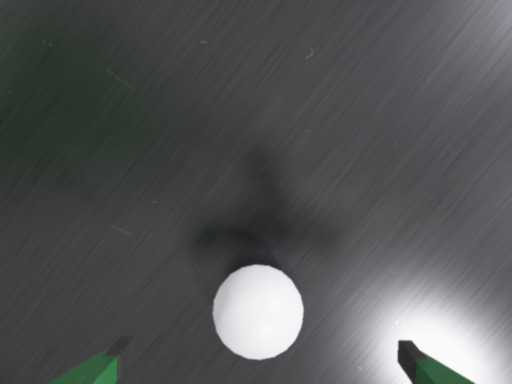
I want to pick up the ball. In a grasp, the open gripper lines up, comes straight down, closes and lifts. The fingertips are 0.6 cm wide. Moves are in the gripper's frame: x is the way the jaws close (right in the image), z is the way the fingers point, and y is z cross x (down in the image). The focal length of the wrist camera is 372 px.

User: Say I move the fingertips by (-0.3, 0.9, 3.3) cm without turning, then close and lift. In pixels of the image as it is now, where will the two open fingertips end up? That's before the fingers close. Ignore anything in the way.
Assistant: (153, 331) and (364, 333)

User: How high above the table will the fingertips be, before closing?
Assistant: 4.5 cm

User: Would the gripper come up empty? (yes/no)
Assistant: yes

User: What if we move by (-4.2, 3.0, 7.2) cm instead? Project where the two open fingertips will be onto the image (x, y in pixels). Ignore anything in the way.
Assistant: (107, 337) and (277, 339)

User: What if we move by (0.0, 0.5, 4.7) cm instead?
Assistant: (167, 311) and (363, 313)

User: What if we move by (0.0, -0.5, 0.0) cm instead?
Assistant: (134, 333) and (397, 336)
